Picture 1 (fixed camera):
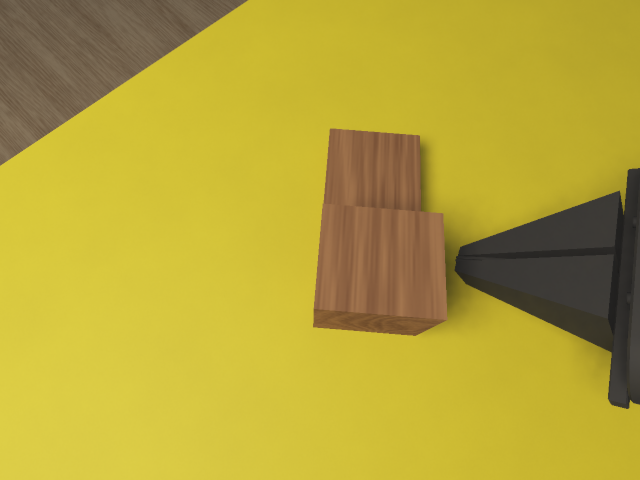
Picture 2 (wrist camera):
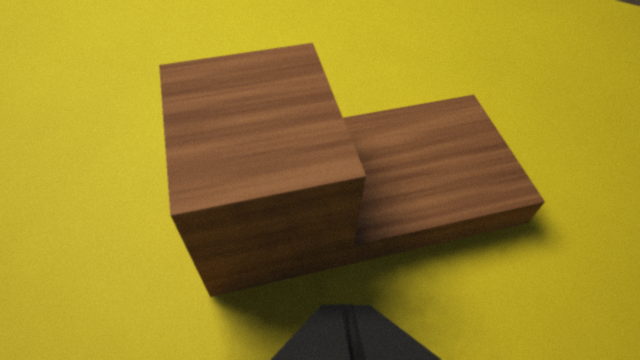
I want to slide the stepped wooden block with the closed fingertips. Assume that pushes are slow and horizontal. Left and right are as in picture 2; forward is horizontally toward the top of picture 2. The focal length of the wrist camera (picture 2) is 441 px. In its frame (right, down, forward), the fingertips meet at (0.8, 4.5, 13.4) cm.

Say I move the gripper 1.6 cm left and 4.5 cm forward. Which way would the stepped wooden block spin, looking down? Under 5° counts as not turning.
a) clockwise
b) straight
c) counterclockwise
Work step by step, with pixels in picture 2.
The push goes from (344, 329) to (297, 204).
In picture 2, it goes mostly up.
The center of mass is at (311, 171). Projected to the push's height, it's at (310, 191).
The push's line passes left of the center of mass.
Pushing up, left of the center of mass, turns it clockwise.
Answer: a

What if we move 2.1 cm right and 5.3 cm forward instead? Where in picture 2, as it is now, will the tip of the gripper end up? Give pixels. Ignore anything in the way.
(395, 188)
